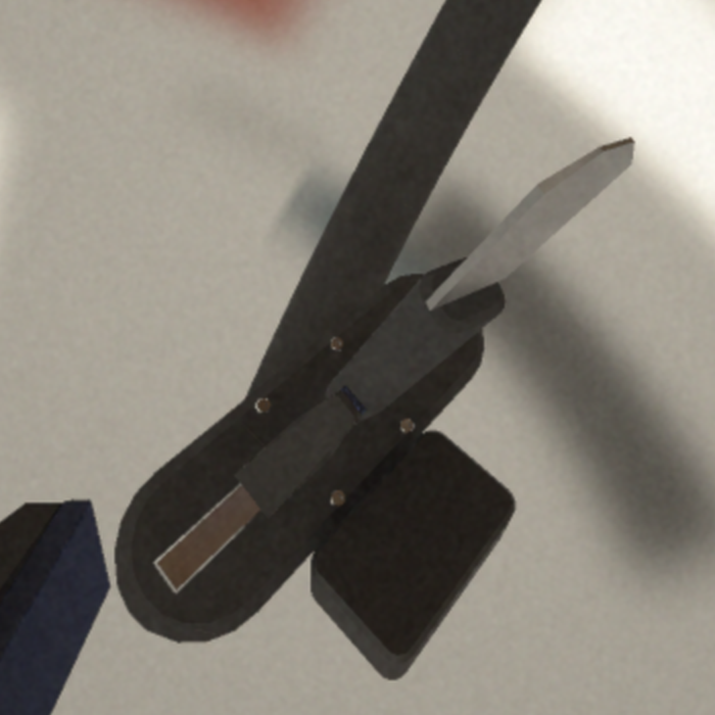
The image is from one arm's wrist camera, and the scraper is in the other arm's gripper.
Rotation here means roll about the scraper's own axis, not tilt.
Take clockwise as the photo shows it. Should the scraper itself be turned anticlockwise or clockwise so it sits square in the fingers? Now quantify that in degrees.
Anticlockwise, 16.3°
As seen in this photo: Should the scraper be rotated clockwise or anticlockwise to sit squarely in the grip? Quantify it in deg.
Anticlockwise, 16.3°
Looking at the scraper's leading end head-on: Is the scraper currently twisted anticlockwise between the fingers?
No
